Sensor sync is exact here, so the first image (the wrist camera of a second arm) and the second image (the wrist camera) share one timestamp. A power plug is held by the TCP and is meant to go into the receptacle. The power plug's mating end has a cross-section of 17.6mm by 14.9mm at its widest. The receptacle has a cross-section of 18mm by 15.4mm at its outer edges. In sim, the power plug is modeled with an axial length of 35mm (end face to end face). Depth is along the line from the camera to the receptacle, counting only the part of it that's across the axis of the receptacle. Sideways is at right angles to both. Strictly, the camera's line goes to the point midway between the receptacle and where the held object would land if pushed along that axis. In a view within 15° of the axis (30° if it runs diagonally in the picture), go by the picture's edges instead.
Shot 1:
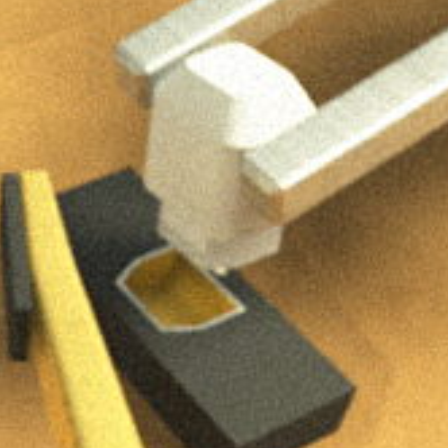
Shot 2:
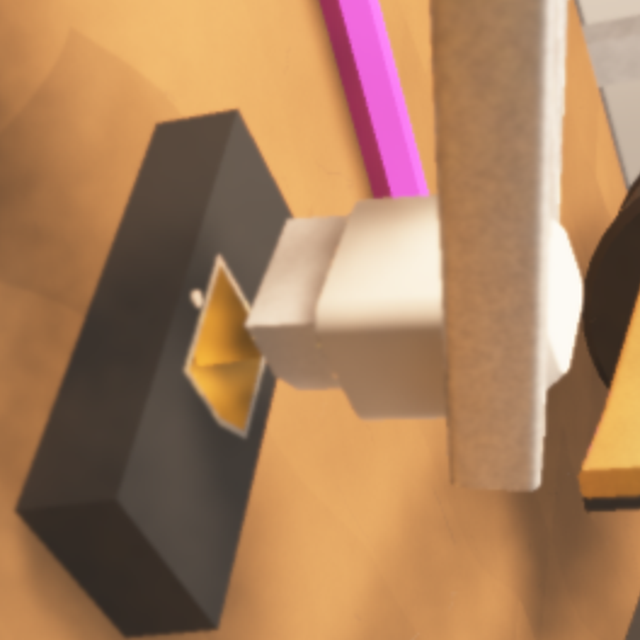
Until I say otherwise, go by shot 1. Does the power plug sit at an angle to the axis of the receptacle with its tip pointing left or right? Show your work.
Tip at [212, 238]
30 mm back along its center line: [234, 96]
If it were straight, that would be at [249, 106]
The difference has a component of 17.2 px left
At about 6.3 px/mm, that's 17.2 / 6.3 = 2.7 mm
Its rear end leans asin(2.7 / 30) = 5° that way, so its tip points right
So: right
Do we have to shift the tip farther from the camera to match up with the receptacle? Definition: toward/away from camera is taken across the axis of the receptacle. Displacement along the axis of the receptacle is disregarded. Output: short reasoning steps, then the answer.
Shot 1: tip at [212, 238], receptacle at [175, 290]
Shot 2: tip at [288, 313], receptacle at [229, 355]
Let g be the gap along the axis, d the offset away from shot 1's camera, and s the offset to the right in shot 1
s ≈ 3.9 mm
In shot 1 it looks 10.7 mm out along the axis: 0.71 g + 0.71 d - 0.01 s = 10.7
In shot 2 it looks 7.7 mm out along the axis: 0.91 g - 0.42 d + 0.03 s = 7.7
Solving: g = 10.5 mm, d = 4.6 mm
So: no
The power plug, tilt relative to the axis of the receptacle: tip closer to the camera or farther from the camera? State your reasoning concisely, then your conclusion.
If it were straight, the power plug would be seen about 48° from end-on
It's seen about 52° from end-on
Its rear end leans 52 - 48 = 4° farther from the camera, so its tip points closer to the camera
So: closer
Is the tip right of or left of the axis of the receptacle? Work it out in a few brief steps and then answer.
Tip at [212, 238], receptacle at [175, 290]
Gap along the axis ≈ 10.5 mm
Pushed straight in, it lands at [200, 279]
Its miss has a component of 21.4 px right
Scale that way ≈ 5.55 px/mm
Offset = 21.4 / 5.55 = 3.9 mm
So: right
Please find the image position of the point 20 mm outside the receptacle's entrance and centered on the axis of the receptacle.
[196, 211]
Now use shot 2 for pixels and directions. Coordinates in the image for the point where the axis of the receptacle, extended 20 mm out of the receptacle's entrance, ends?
[377, 335]
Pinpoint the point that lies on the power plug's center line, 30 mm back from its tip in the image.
[521, 301]
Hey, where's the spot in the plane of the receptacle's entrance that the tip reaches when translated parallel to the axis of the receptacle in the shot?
[209, 324]
